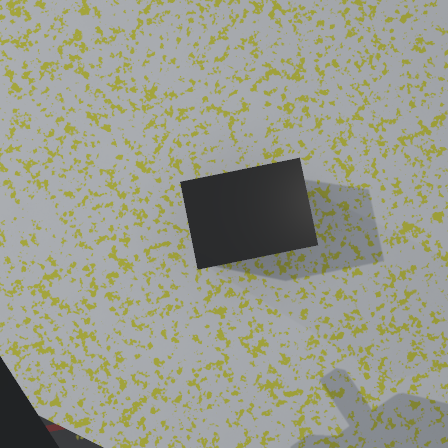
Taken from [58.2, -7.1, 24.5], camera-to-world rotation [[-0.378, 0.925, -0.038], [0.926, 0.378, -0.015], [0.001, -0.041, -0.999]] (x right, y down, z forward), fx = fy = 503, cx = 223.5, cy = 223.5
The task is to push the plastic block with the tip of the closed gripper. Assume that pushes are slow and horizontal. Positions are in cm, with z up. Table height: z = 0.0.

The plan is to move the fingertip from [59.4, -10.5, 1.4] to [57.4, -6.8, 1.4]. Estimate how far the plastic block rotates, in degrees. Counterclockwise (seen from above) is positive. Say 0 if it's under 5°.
22
